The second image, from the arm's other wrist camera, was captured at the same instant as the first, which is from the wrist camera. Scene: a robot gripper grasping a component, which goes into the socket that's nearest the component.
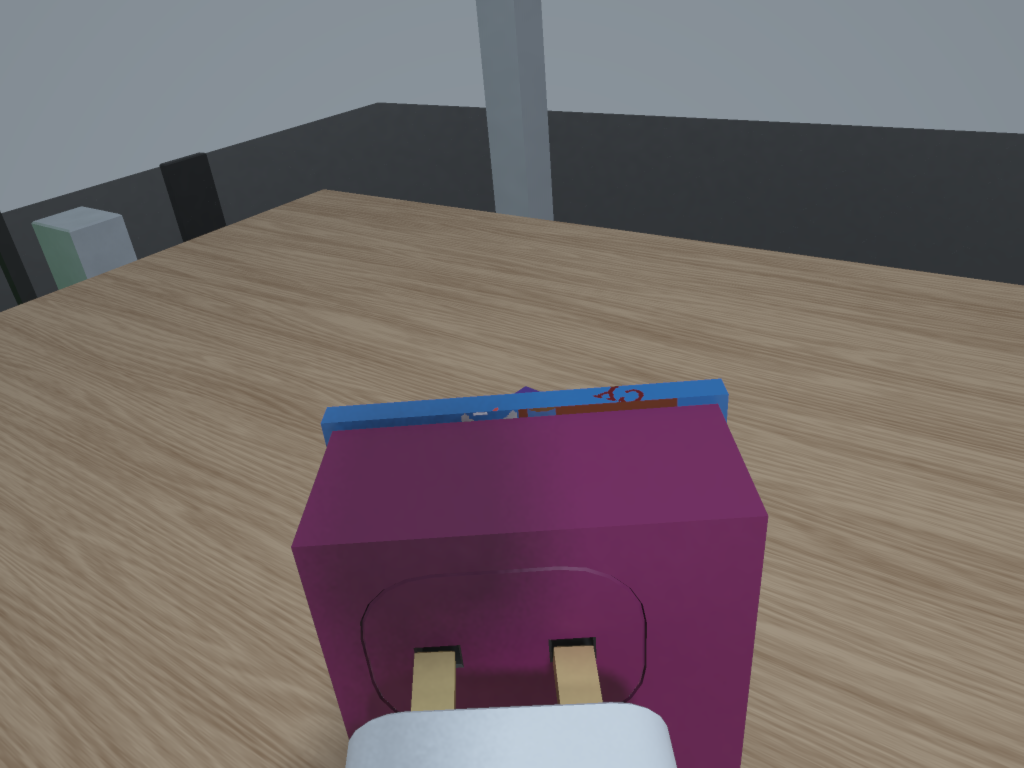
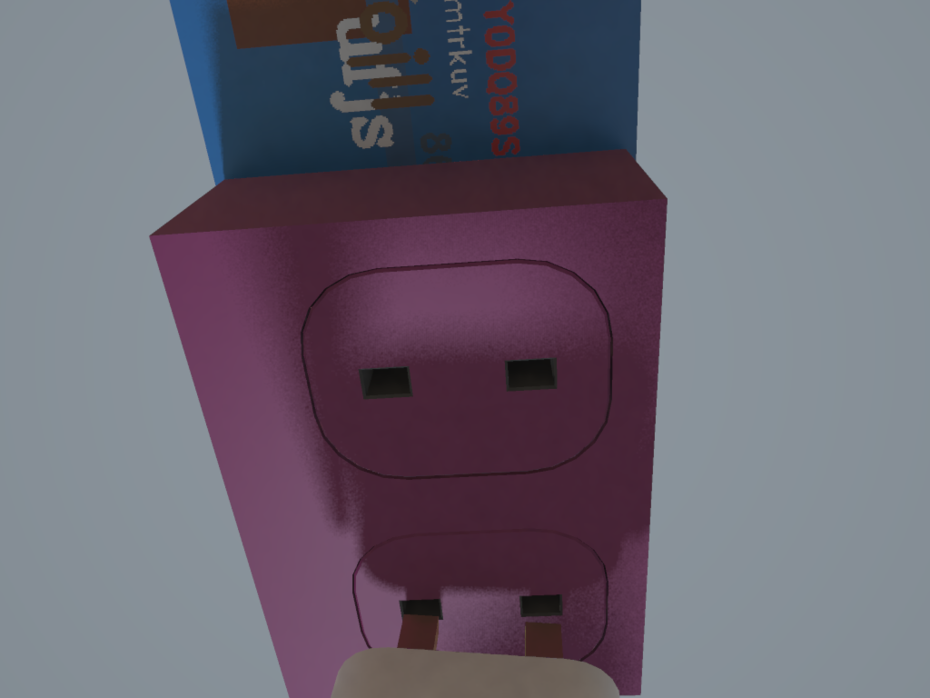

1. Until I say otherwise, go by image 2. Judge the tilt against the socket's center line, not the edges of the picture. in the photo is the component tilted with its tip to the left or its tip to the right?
right
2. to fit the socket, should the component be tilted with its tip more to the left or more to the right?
left
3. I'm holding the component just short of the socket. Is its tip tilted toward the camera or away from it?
Away from the camera.
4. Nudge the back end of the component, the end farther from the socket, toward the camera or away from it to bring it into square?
Away from it
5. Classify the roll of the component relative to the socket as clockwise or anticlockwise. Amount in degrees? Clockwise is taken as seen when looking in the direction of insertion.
Clockwise, 5°
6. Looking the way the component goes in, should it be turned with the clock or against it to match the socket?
Against it
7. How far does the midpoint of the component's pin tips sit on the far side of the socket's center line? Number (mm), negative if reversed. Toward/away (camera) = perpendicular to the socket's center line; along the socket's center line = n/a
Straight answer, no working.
+2.1
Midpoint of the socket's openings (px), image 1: (505, 653)
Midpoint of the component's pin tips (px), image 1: (504, 654)
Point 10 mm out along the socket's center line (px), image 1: (505, 706)
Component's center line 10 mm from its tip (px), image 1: (507, 711)
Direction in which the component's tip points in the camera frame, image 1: [-0.05, -0.56, 0.83]
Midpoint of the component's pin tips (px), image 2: (481, 625)
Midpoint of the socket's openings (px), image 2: (480, 608)
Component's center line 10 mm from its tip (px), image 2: (478, 670)
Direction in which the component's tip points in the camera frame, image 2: [0.08, -0.40, 0.91]
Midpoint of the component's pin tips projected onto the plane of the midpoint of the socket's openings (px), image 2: (481, 616)
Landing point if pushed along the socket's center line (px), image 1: (504, 644)
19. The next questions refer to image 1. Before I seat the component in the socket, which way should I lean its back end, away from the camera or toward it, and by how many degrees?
Toward the camera, by 4 degrees.
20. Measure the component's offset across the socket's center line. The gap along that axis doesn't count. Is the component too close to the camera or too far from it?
Too close
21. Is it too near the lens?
Yes
